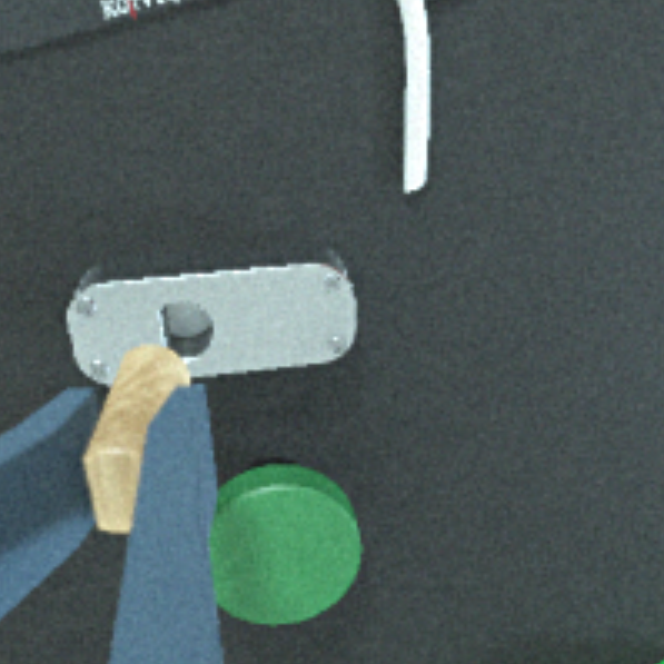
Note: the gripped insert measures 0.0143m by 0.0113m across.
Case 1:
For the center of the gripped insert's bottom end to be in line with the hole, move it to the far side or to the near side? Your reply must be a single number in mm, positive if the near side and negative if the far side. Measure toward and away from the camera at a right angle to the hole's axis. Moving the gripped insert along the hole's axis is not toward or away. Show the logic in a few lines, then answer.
Leading end at [152, 379], hole at [182, 331]
Gap along the axis ≈ 63.6 mm
Pushed straight in, it lands at [169, 283]
Its miss has a component of 46.1 px to the near side
Scale that way ≈ 3.73 px/mm
Offset = 46.1 / 3.73 = 12.4 mm
Answer: -12.4

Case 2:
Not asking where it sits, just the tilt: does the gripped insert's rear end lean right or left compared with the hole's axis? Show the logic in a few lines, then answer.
Leading end at [152, 379]
30 mm back along its center line: [131, 449]
If it were straight, that would be at [139, 448]
The difference has a component of 8.1 px left
At about 6.41 px/mm, that's 8.1 / 6.41 = 1.3 mm
Its rear end leans asin(1.3 / 30) = 2° that way, so its leading end points right
Answer: Left

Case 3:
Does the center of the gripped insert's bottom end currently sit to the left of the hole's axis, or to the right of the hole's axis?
Left

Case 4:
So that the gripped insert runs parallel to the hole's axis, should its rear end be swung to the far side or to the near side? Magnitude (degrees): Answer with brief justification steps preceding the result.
If it were straight, the gripped insert would be seen about 23° from end-on
It's seen about 23° from end-on
Its rear end leans 23 - 23 = 0°
Answer: 0°
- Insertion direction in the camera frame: [-0.20, -0.36, 0.91]
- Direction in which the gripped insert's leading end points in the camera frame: [-0.15, -0.37, 0.92]
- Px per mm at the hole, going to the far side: 3.7
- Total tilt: 2°
